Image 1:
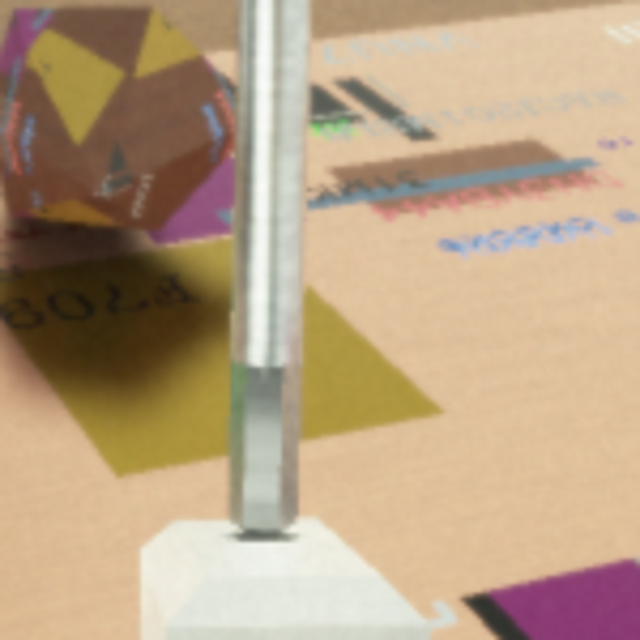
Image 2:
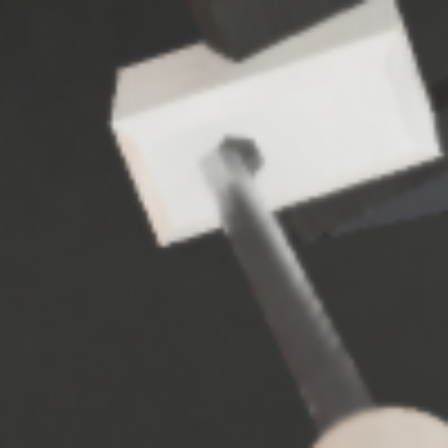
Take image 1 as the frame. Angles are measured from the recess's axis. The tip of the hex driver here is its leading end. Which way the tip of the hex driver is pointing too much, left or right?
It points too much to the left.
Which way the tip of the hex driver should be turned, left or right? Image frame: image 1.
It should be turned to the right.
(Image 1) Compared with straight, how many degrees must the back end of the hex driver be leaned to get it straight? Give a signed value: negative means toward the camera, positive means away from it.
+11°
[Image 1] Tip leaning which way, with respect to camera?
Away from the camera.
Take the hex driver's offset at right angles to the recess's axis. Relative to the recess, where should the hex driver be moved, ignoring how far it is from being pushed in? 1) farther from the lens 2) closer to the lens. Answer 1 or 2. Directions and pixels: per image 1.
2
